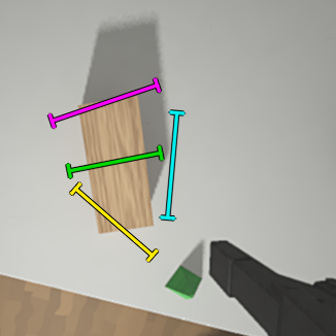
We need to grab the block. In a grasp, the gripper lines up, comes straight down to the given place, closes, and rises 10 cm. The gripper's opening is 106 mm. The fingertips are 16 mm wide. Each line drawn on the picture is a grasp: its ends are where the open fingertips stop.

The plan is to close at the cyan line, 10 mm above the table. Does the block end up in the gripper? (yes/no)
no
